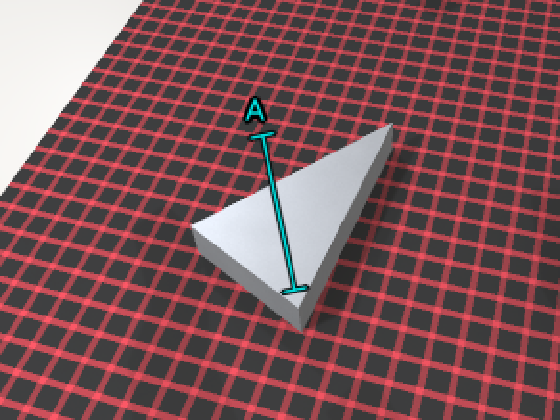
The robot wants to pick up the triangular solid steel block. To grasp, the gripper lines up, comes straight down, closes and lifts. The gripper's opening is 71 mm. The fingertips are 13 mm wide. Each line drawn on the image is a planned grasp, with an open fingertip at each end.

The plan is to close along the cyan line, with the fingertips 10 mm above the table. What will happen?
A finger hits the triangular solid steel block on the way in.
